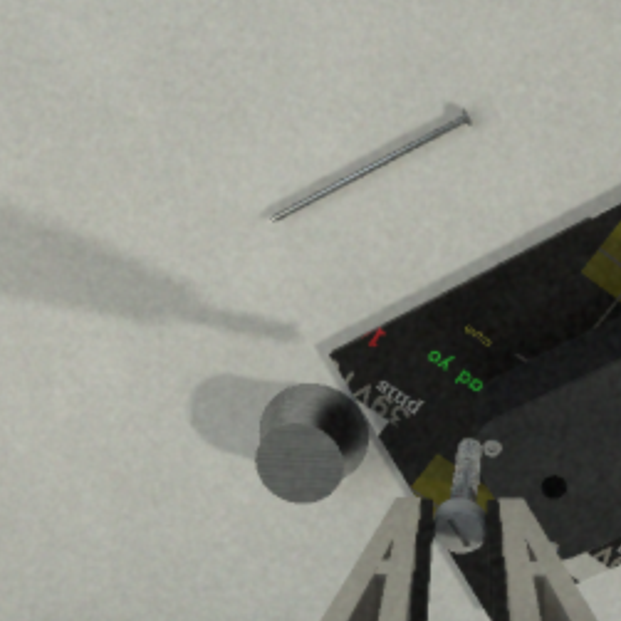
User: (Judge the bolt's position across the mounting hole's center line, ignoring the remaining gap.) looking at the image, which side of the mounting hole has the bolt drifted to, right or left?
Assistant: left

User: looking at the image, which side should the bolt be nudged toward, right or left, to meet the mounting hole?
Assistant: right

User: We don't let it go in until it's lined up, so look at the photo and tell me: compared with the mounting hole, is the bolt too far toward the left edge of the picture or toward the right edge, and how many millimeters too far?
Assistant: Toward the left edge, 17 mm

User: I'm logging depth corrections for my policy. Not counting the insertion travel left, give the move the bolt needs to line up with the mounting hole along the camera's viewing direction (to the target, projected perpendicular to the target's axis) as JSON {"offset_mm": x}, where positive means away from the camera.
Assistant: {"offset_mm": 15}

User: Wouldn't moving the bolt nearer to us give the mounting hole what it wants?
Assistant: No

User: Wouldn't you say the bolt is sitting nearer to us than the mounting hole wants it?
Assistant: Yes

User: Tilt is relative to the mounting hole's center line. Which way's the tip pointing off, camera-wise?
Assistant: Toward the camera.

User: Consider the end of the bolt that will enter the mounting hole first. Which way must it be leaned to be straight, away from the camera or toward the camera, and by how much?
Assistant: Away from the camera, 6°

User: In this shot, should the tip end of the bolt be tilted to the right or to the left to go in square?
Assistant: It should be tilted to the left.

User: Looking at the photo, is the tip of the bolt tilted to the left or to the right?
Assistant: To the right.

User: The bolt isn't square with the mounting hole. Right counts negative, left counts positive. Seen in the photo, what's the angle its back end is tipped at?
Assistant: 4°
